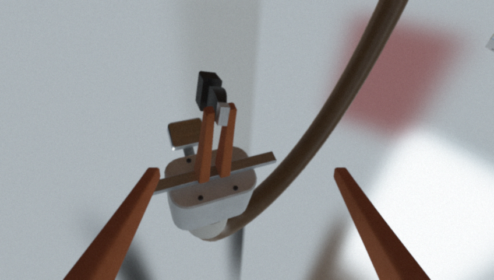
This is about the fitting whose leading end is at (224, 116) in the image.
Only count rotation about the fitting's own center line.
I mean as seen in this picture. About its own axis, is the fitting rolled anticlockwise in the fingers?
no
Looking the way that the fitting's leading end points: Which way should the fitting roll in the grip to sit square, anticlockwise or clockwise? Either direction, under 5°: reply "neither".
clockwise
